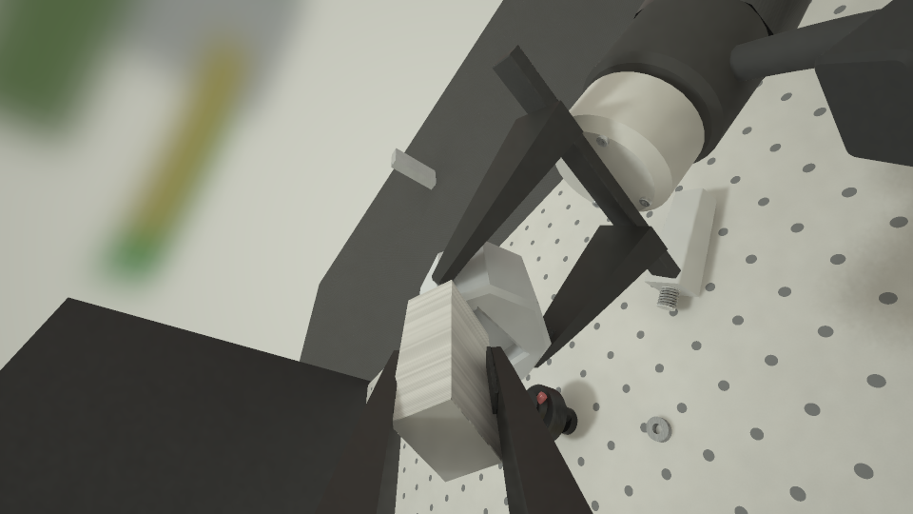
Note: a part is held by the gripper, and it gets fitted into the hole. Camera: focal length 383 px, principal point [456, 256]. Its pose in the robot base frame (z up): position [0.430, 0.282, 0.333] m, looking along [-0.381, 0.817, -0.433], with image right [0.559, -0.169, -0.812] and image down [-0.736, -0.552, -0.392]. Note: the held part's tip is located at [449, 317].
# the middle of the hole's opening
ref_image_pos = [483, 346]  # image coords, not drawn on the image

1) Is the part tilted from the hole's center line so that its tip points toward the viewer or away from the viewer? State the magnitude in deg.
Toward, 1 degree
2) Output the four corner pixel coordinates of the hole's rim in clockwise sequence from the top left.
[440, 338], [477, 311], [524, 354], [488, 377]
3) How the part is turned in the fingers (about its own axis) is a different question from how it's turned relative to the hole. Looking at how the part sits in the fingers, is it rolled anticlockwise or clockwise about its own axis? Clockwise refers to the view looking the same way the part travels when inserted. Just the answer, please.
Anticlockwise
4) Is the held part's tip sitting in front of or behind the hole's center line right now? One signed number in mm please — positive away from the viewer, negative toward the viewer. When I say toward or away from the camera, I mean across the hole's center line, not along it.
-16
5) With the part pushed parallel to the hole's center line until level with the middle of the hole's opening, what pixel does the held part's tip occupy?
[449, 314]
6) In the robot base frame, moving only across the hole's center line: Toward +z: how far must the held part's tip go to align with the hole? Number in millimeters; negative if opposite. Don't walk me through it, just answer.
-18
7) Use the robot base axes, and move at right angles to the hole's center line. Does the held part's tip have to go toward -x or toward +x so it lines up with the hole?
-x
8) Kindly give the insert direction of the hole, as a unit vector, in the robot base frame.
[0.00, 0.98, -0.18]
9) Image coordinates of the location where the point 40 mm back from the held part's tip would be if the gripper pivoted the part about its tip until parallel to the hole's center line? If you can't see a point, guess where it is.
[450, 411]
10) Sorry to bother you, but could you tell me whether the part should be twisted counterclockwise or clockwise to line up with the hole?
Counterclockwise
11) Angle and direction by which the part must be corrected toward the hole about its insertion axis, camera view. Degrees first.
13° counterclockwise
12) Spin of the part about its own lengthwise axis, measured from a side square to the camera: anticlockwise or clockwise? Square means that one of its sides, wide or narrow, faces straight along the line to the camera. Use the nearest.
Anticlockwise
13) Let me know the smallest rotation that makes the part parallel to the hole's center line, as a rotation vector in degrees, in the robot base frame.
[0, 0, 1]
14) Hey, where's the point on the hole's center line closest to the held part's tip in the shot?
[483, 349]
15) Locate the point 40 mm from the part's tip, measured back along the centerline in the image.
[448, 412]
